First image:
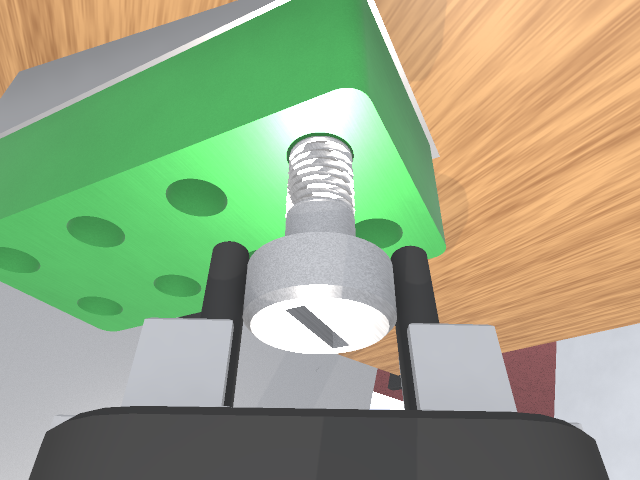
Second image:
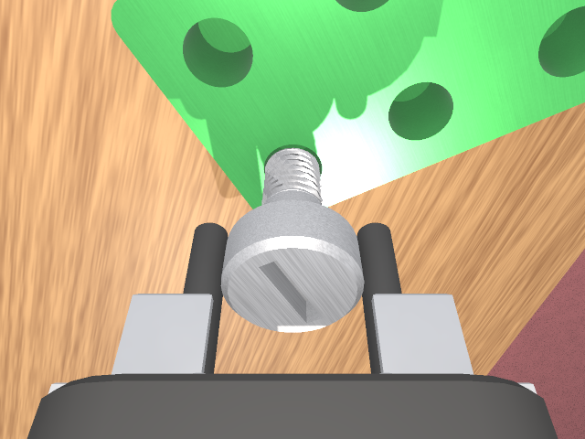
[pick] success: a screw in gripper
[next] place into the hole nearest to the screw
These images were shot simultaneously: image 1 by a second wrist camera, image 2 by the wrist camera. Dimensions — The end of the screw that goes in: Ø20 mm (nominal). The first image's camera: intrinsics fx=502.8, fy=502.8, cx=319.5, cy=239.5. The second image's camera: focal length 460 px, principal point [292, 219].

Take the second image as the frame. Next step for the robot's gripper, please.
It's lined up and straight, so push it straight in.
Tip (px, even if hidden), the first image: [320, 157]
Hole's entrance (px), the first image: [320, 157]
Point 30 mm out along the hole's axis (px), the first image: [319, 237]
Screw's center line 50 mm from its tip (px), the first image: [319, 303]
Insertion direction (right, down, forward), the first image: [0.01, -0.83, 0.56]
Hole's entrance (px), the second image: [293, 169]
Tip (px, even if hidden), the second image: [292, 170]
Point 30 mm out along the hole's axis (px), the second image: [293, 225]
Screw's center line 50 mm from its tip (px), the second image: [292, 274]
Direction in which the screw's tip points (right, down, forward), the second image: [0.00, -0.65, 0.76]
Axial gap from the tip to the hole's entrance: 0.1 mm
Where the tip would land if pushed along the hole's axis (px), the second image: [292, 169]
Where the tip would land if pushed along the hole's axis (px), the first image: [320, 156]
